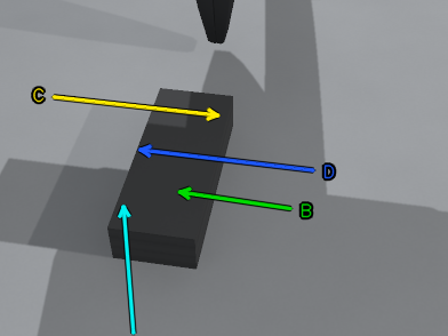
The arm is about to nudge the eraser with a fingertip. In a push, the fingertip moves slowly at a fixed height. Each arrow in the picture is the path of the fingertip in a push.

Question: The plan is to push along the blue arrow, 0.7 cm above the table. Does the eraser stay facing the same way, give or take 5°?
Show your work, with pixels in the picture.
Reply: The push goes from [312, 170] to [140, 149].
In the picture, it goes mostly left.
The center of mass is at [176, 171].
The push's line passes above the center of mass.
Pushing left, above the center of mass, turns it counterclockwise.
Answer: No.
